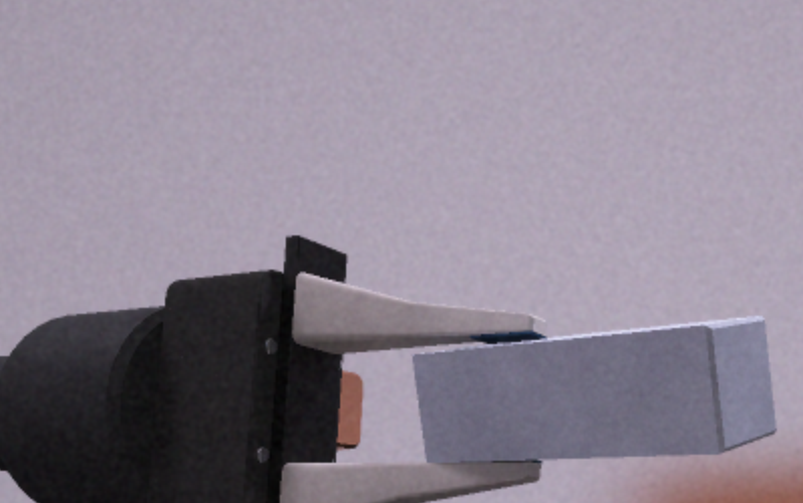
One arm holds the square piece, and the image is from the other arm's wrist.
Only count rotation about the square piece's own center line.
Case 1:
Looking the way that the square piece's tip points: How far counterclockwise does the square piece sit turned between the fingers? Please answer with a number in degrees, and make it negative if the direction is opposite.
-16
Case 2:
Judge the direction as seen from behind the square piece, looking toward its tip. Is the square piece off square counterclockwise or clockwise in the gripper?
Clockwise
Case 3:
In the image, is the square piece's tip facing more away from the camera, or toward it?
Toward
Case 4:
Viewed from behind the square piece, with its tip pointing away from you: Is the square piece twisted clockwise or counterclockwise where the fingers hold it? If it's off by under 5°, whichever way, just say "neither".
Clockwise
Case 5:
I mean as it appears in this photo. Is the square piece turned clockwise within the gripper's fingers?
No
